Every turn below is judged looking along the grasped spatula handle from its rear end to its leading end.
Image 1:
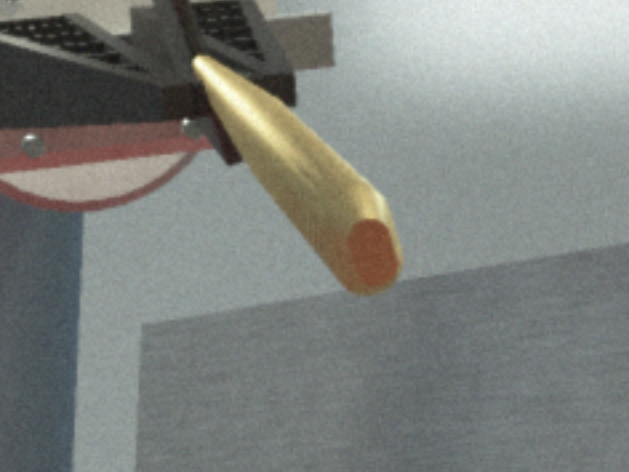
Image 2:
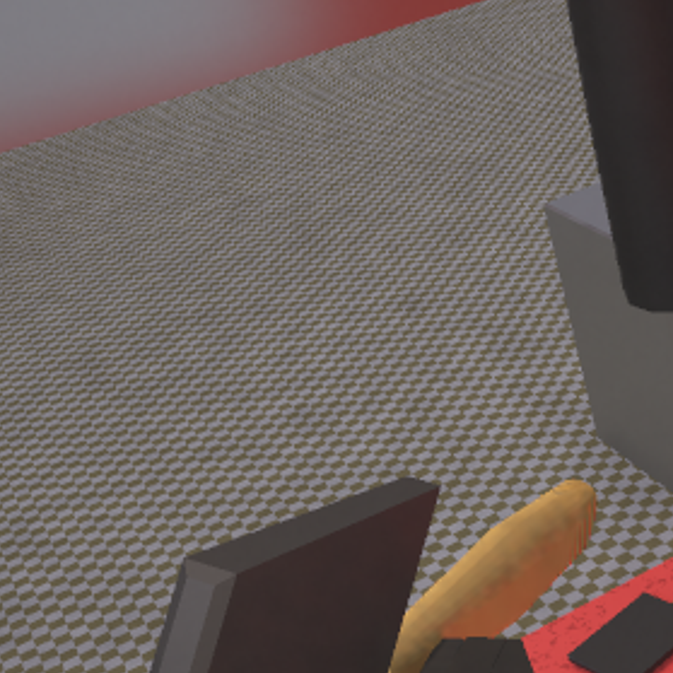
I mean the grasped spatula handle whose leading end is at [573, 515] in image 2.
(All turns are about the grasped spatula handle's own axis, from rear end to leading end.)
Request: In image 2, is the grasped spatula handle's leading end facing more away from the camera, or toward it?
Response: Away

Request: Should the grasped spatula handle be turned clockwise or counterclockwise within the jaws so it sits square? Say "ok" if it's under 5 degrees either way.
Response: Counterclockwise
